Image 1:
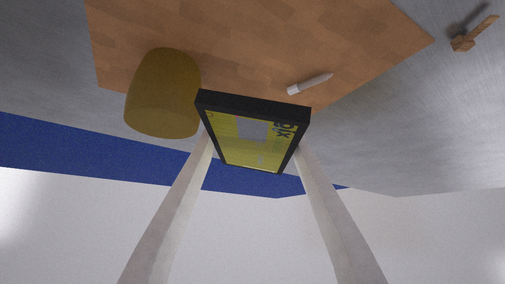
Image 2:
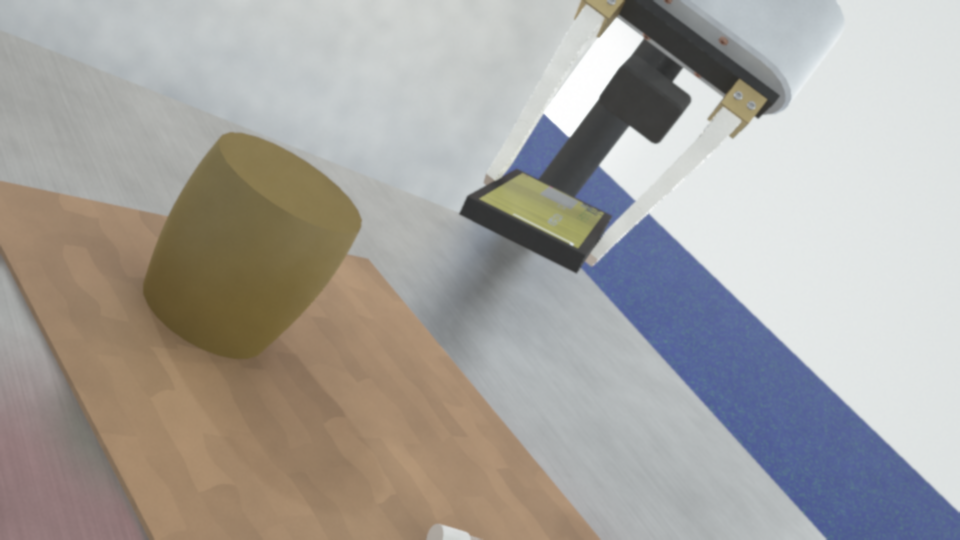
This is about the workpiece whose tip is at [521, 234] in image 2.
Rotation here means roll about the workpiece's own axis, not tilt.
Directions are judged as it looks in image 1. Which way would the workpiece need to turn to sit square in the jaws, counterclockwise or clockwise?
counterclockwise
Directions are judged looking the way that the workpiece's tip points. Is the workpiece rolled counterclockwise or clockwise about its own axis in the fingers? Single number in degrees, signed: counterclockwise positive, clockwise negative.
-11.2
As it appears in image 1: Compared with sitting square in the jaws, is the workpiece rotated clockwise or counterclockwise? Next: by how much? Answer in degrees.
11.2° clockwise
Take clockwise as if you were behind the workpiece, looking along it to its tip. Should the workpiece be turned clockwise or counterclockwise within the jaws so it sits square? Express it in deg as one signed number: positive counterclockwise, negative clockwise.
+11.2
